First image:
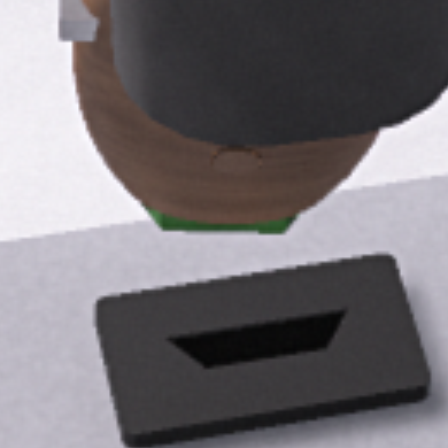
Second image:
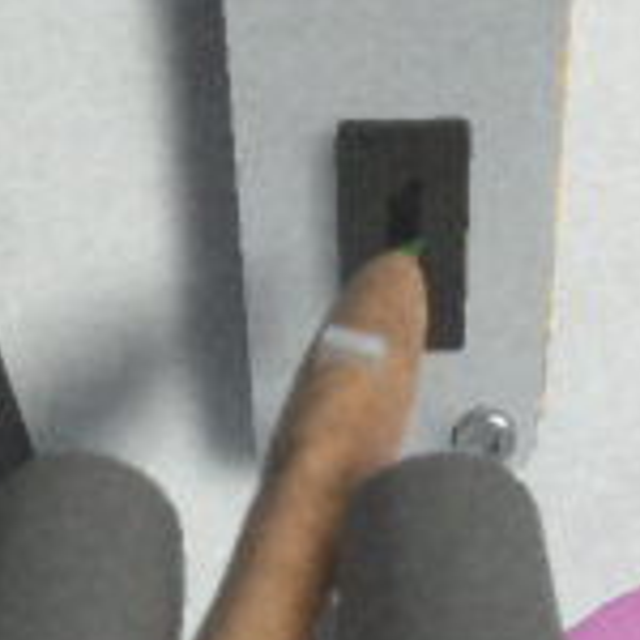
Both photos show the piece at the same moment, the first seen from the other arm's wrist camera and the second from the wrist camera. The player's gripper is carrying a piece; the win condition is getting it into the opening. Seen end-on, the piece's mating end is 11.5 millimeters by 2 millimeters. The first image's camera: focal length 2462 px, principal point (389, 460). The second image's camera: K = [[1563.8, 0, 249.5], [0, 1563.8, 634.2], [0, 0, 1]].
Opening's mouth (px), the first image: (262, 340)
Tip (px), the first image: (222, 220)
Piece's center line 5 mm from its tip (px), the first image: (226, 184)
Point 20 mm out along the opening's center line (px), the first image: (275, 174)
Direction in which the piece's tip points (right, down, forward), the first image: [-0.11, 0.38, 0.92]
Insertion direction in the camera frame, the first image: [-0.09, 0.51, 0.85]
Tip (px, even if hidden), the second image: (397, 293)
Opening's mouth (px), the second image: (402, 246)
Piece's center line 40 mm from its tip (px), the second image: (282, 573)
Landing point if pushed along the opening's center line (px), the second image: (406, 213)
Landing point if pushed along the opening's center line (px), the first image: (217, 344)
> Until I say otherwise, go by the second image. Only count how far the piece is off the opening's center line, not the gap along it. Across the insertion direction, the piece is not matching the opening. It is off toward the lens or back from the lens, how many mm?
Toward the lens, 3.4 mm.
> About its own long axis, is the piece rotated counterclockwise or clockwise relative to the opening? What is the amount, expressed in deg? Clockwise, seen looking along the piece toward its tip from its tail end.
Clockwise, 12°
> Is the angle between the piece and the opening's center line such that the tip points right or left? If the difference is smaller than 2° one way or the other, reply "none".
Right
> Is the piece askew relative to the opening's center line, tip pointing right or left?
Right
